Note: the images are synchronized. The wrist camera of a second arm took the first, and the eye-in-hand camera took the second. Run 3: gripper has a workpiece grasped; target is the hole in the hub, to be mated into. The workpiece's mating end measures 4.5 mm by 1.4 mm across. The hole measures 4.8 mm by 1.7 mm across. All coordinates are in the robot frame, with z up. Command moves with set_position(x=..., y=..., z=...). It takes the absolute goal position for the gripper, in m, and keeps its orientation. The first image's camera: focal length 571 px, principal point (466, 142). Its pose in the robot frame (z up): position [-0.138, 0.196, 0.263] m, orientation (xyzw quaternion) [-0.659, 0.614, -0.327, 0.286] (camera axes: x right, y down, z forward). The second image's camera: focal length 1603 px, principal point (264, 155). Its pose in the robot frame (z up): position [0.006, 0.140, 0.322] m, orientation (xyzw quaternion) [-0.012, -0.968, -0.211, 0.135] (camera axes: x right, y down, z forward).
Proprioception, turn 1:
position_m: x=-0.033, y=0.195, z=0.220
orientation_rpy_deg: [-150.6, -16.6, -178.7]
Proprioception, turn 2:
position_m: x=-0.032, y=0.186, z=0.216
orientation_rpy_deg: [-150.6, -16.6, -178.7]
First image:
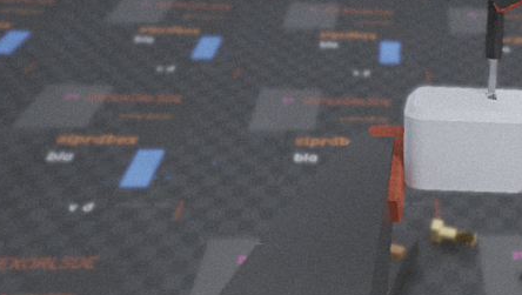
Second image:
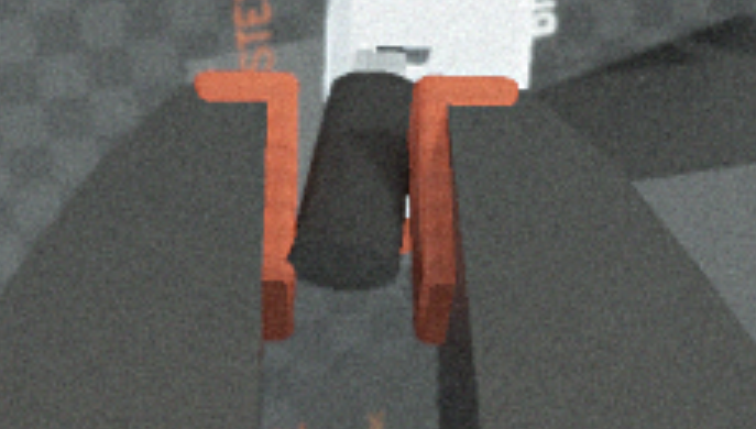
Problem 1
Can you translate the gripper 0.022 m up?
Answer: set_position(x=-0.032, y=0.186, z=0.238)
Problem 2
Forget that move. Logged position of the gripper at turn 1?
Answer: x=-0.033, y=0.195, z=0.220
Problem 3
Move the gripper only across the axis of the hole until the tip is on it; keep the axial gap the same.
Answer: set_position(x=-0.034, y=0.186, z=0.217)
